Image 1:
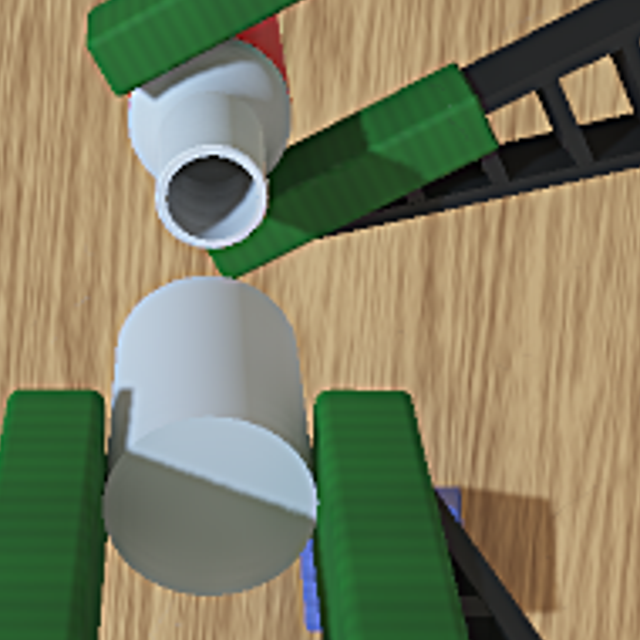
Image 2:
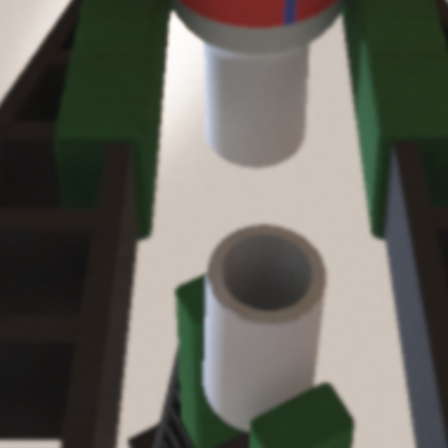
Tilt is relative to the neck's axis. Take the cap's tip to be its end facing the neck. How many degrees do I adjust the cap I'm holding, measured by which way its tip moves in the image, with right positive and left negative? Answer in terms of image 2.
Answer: -2°
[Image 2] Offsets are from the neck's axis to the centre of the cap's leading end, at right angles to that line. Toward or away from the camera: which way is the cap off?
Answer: Away from the camera
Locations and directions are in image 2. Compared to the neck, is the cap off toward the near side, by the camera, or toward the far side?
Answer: Toward the far side, 2.2 mm.
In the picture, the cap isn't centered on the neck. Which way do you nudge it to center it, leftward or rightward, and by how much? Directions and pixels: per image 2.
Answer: Leftward, 2.0 mm
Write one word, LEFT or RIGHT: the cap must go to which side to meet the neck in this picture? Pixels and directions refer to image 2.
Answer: LEFT
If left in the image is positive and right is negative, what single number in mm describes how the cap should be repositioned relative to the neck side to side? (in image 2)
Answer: +2.0 mm
